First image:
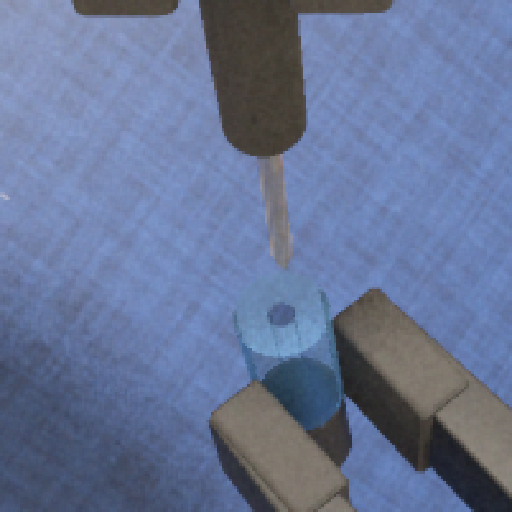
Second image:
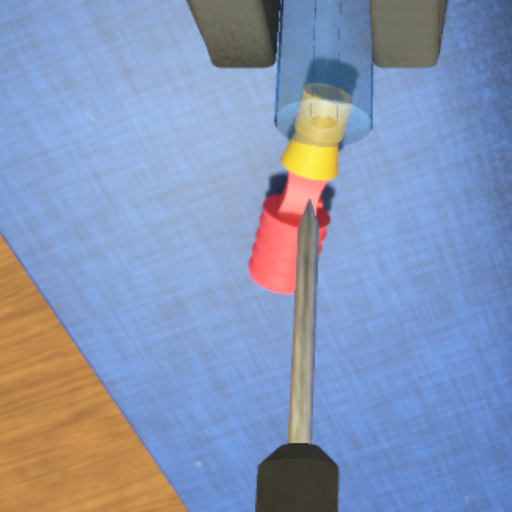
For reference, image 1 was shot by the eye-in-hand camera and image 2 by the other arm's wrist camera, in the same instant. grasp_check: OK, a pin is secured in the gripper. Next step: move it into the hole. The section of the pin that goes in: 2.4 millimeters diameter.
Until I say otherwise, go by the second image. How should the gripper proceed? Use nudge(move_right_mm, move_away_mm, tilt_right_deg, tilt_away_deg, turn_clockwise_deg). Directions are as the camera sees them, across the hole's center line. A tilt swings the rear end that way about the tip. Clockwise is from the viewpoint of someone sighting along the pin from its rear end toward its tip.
nudge(1.3, 0.8, 0, 5, 0)
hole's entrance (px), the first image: [281, 313]
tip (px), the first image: [284, 268]
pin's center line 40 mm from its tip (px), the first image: [256, 60]
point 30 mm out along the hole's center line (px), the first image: [247, 167]
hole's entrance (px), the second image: [323, 124]
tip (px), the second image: [309, 199]
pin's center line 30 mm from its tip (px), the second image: [298, 462]
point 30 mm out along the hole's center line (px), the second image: [314, 372]
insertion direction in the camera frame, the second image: [0.00, -0.95, 0.32]
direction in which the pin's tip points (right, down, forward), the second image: [-0.01, -0.91, 0.41]
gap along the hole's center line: 10 mm
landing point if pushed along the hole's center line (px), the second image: [312, 120]
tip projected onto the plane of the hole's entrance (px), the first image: [293, 313]
